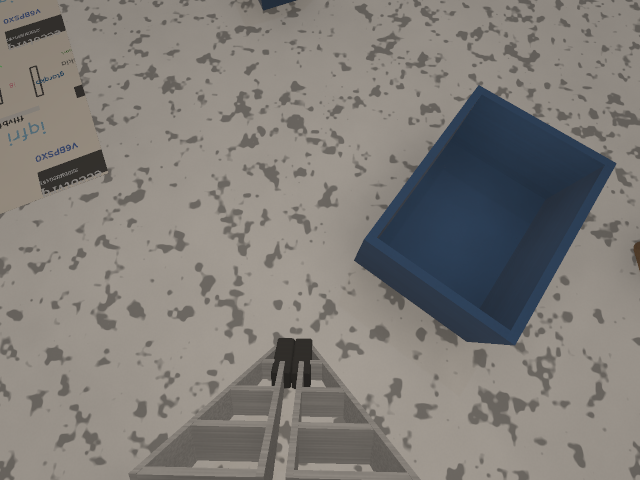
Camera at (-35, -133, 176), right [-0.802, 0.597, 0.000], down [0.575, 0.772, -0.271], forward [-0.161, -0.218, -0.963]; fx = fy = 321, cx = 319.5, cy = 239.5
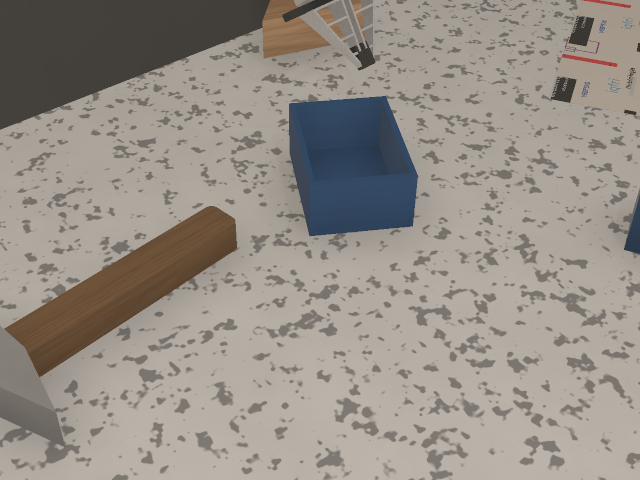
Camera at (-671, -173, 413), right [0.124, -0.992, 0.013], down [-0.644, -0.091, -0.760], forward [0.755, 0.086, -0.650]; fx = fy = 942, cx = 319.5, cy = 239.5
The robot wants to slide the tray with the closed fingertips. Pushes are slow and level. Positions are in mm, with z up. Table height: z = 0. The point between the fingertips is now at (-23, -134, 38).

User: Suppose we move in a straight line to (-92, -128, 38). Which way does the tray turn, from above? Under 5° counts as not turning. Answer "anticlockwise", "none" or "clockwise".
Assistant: none
